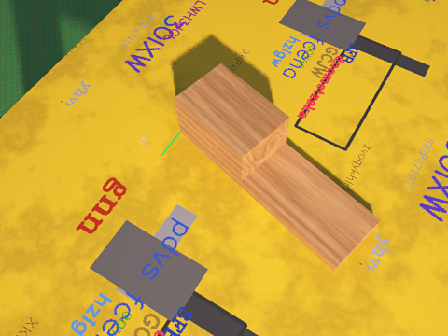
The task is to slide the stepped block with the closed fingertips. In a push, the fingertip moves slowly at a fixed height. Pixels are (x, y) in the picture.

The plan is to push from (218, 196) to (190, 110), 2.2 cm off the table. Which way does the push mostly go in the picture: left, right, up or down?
up

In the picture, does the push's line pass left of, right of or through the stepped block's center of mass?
Left of it

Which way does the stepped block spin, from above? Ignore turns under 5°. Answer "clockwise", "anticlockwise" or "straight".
clockwise
